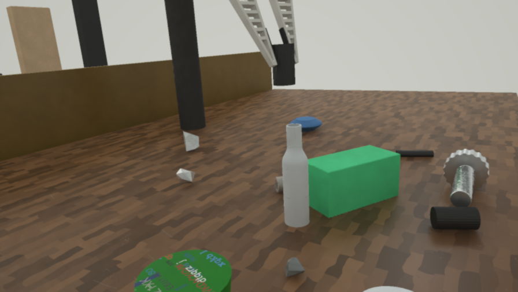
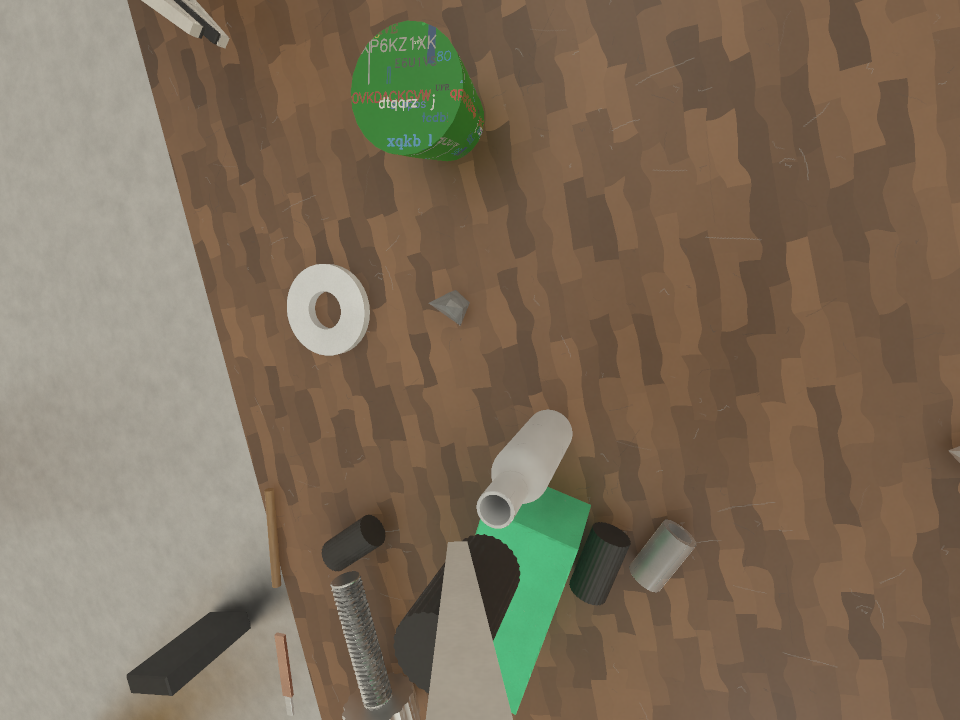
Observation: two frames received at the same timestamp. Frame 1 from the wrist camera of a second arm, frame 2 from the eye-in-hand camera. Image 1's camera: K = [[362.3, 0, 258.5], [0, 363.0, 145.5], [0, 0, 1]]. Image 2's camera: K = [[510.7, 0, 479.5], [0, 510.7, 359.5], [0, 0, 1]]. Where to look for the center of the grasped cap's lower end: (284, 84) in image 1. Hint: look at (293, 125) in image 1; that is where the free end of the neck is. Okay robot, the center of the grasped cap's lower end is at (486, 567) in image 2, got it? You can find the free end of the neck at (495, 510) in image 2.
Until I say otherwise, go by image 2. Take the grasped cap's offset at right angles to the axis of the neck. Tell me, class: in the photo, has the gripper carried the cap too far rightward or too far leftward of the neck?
It has carried it too far rightward.
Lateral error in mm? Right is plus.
7.7 mm
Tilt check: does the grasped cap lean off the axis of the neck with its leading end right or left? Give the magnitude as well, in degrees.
0 degrees
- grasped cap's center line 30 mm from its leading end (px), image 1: (282, 45)
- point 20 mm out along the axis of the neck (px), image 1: (292, 100)
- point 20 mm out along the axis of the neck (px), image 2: (473, 541)
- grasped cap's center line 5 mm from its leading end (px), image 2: (479, 578)
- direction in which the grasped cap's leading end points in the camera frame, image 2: [0.32, -0.15, 0.93]
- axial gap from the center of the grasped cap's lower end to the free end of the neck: 32.0 mm
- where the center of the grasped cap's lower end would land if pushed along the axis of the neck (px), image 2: (519, 511)
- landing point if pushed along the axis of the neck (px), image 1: (285, 124)
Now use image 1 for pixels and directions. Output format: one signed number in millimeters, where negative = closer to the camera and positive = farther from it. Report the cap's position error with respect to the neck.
4.5
